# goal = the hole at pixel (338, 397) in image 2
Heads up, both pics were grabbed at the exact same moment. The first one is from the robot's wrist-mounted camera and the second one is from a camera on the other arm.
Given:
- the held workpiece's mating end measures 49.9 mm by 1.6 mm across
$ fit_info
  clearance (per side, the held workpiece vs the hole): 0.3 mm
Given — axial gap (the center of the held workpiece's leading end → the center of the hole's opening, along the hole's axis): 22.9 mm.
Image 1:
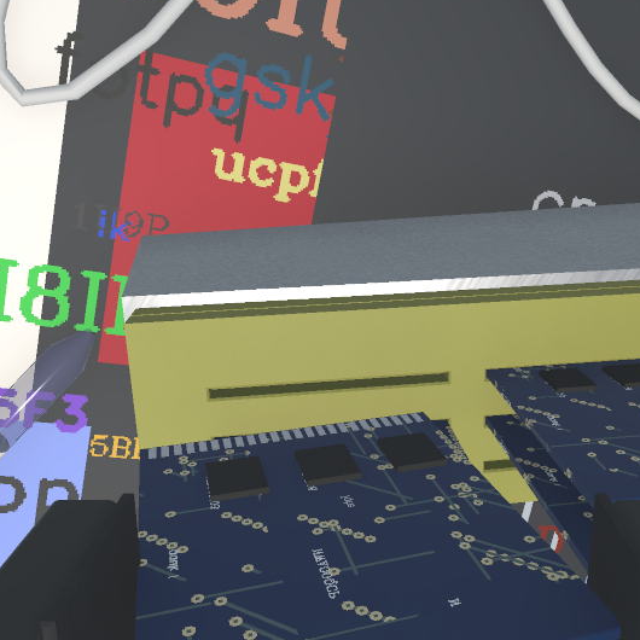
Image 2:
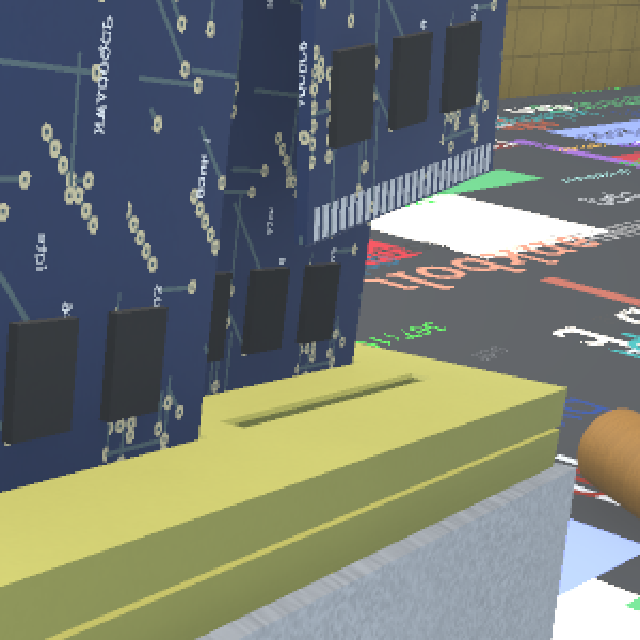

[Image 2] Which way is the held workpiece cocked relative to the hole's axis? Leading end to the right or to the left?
Right

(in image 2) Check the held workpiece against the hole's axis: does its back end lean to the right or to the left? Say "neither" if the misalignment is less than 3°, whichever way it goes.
Left

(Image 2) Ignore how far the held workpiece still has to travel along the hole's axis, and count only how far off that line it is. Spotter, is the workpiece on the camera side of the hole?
No

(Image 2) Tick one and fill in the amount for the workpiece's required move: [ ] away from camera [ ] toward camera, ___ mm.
Toward camera, 7.6 mm

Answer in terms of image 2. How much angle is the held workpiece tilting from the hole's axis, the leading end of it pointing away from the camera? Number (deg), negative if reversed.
9

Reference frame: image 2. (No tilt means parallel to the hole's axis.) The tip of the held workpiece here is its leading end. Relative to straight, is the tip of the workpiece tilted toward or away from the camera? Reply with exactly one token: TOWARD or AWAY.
AWAY

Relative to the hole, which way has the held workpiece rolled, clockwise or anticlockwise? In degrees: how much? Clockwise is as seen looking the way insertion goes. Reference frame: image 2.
2° clockwise

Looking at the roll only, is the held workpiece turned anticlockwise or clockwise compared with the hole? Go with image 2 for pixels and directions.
Clockwise
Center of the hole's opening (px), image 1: (331, 385)
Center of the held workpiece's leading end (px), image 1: (290, 433)
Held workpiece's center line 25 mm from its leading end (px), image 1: (324, 509)
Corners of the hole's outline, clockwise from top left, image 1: (208, 389), (448, 372), (448, 382), (209, 399)
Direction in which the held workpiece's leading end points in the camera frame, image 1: [-0.30, -0.23, 0.93]
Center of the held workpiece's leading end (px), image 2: (403, 204)
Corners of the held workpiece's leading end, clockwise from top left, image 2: (296, 244), (479, 170), (490, 172), (309, 247)
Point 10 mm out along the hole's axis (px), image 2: (349, 314)
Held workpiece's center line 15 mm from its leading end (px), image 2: (411, 75)
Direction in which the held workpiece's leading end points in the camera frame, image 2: [-0.05, 0.88, 0.47]
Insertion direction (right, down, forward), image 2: [-0.14, 0.94, 0.32]
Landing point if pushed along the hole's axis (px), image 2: (377, 390)
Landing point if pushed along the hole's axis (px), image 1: (288, 384)
